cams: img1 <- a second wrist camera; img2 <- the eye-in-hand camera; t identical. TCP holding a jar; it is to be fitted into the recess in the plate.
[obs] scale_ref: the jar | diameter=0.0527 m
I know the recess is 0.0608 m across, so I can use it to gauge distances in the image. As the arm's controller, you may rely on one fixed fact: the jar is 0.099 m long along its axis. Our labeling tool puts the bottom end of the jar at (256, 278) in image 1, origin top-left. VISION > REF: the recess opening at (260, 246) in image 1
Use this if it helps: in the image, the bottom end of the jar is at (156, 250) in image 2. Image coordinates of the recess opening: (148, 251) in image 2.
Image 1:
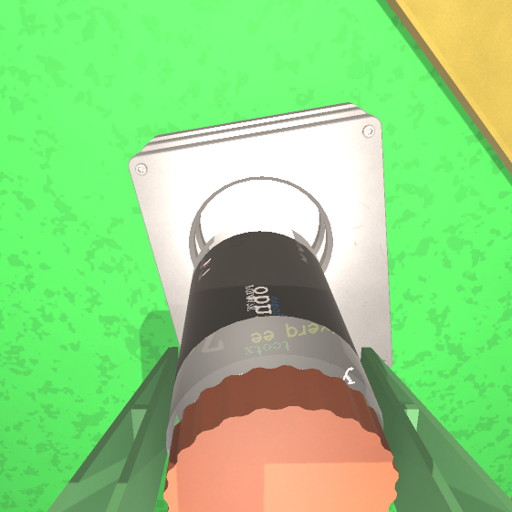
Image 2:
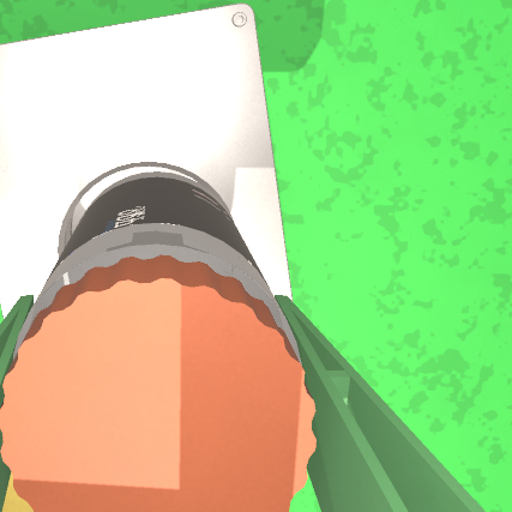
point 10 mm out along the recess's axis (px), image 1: (261, 256)
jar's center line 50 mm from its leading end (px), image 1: (265, 353)
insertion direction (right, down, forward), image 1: [0.00, -0.41, 0.91]
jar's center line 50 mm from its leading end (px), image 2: (155, 310)
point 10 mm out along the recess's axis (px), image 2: (149, 259)
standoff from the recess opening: 19.3 mm
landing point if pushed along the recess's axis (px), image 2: (153, 235)
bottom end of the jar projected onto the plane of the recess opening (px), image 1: (256, 258)
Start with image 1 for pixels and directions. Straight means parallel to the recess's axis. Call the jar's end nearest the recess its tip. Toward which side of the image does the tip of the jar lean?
Left
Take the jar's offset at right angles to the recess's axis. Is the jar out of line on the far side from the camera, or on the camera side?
On the far side from the camera, 5.7 mm.
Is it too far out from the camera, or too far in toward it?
Too far out from the camera, 5.7 mm.
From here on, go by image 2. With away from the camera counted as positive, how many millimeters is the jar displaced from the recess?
-5.4 mm
